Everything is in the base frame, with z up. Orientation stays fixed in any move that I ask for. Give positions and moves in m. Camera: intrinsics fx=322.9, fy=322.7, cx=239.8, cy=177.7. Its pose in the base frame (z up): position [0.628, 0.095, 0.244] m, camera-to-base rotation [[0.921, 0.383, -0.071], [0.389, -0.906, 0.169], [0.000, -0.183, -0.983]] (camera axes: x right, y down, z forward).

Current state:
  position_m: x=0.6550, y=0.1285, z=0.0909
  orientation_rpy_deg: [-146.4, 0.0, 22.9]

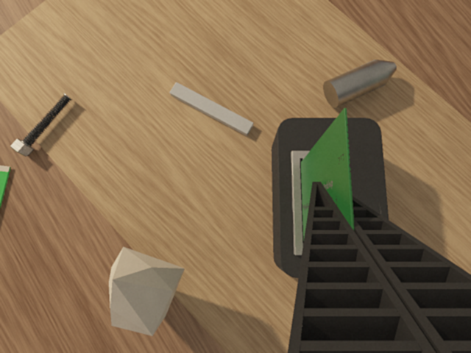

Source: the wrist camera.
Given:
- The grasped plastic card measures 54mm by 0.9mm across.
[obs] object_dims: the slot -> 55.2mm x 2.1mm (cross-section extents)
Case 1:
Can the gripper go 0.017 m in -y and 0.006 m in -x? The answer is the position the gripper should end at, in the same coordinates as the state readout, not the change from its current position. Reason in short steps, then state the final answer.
Now at x=0.6550, y=0.1285, z=0.0909
Move by x=-0.0060, y=-0.0170, z=0.0000
x: 0.6550 - 0.0060 = 0.6490
y: 0.1285 - 0.0170 = 0.1115
z: 0.0909 + 0.0000 = 0.0909
So: x=0.6490, y=0.1115, z=0.0909
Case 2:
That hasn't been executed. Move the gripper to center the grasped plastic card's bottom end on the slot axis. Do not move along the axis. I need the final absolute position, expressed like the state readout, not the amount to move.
x=0.6543, y=0.1314, z=0.0909
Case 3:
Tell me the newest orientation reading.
[-146.4, 0.0, 22.9]
